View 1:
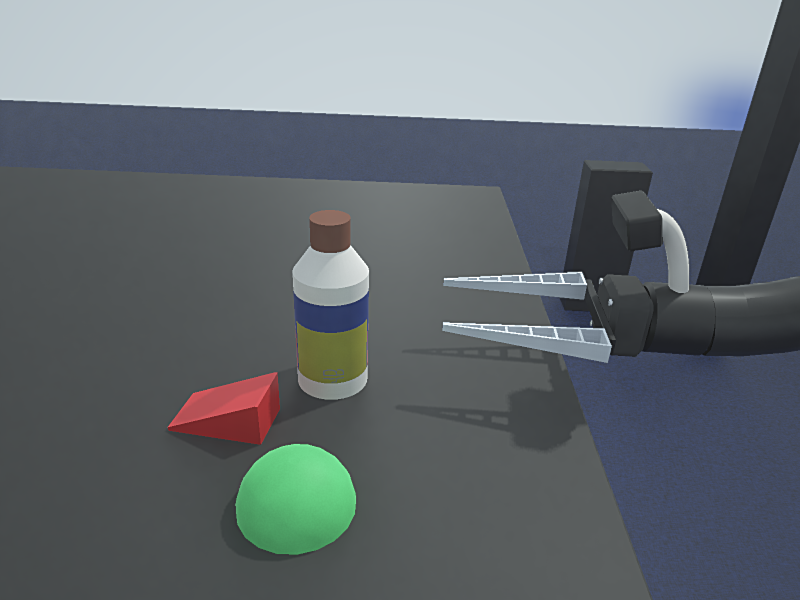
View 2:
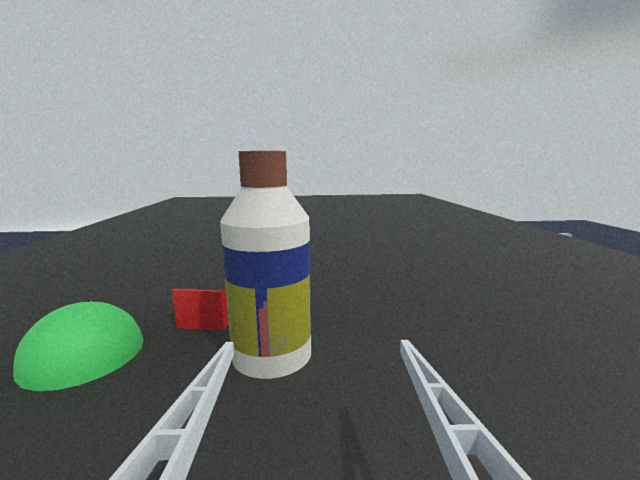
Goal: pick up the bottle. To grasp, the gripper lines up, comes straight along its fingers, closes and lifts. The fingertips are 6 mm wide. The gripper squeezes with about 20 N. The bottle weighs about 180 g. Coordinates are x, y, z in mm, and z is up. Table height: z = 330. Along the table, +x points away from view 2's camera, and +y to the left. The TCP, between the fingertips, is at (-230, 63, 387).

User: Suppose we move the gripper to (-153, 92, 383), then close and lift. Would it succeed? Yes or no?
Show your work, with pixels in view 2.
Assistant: Open fingertips: (220, 285) and (327, 284)
Their height above the table: 53 mm
Way in: clear.
The fingers overlap it by 21 mm from their tips.
Width at the pads: 52 mm
Once gripped, the pads press on it about 15° from head-on.
Weight: about 180 g
Center of mass: (268, 275)
The pads can hold that.
Answer: Yes

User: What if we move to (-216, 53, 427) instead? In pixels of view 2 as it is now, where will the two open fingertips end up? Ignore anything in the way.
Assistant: (260, 244) and (423, 243)

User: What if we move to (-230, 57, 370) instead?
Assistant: (250, 384) and (412, 381)

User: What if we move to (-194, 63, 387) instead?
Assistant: (251, 308) and (384, 306)
